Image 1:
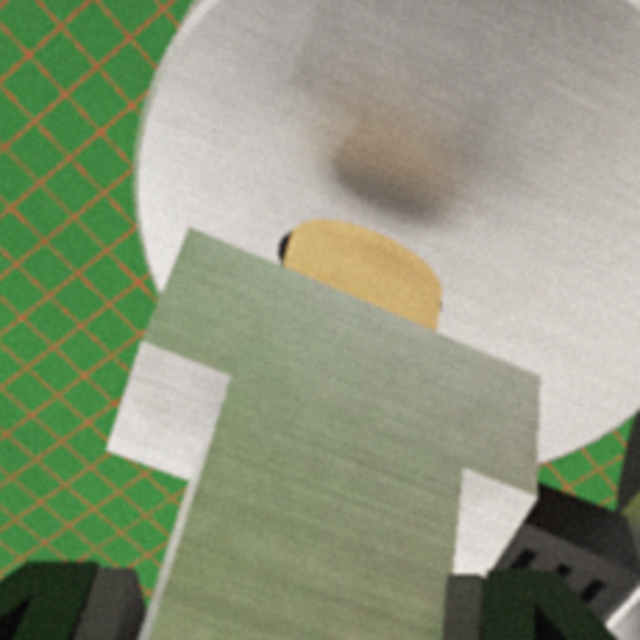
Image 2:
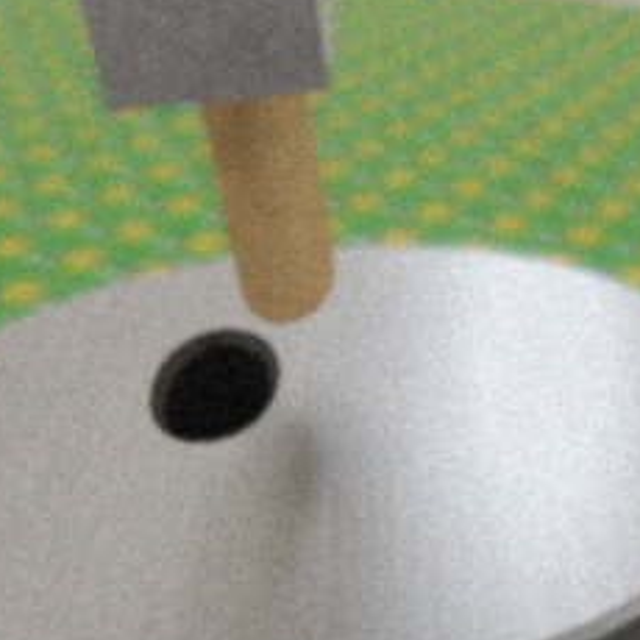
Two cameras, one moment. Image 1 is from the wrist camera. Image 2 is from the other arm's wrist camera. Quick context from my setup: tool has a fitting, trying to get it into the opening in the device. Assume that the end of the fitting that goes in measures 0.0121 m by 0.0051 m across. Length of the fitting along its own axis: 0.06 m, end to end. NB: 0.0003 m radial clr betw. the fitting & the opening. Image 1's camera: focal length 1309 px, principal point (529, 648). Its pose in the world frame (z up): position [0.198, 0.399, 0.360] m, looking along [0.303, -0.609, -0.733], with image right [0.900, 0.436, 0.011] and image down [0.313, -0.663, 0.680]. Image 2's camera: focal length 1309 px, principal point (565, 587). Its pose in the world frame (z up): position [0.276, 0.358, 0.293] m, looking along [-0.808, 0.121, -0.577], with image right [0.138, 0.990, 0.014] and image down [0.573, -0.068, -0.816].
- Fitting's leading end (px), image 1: (369, 259)
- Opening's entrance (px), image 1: (360, 278)
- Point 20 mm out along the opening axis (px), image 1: (335, 417)
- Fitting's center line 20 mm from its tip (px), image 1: (336, 416)
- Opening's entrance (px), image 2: (215, 381)
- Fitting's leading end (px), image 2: (289, 280)
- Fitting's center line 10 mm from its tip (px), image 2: (252, 87)
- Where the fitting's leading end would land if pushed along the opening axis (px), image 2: (302, 371)
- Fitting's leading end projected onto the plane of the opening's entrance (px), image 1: (375, 226)

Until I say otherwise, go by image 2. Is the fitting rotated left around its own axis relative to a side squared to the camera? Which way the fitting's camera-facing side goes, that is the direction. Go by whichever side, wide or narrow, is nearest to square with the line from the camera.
Yes

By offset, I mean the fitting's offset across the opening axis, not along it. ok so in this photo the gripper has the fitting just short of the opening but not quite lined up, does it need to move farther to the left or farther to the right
farther to the left

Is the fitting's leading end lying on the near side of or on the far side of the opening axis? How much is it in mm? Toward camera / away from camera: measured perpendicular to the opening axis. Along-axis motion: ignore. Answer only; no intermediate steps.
0.0 mm

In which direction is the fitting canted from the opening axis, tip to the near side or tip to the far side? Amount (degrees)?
1 degree to the near side
